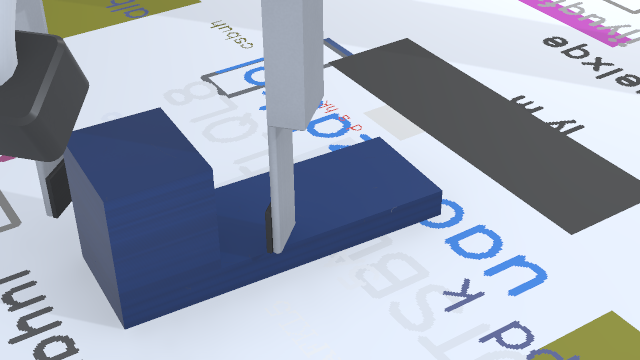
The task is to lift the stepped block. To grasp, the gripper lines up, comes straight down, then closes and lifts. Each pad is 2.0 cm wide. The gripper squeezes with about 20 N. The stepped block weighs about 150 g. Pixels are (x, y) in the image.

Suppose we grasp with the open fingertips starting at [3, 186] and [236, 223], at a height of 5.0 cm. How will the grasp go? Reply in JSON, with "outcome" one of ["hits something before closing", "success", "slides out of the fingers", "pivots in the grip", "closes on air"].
{"outcome": "slides out of the fingers"}
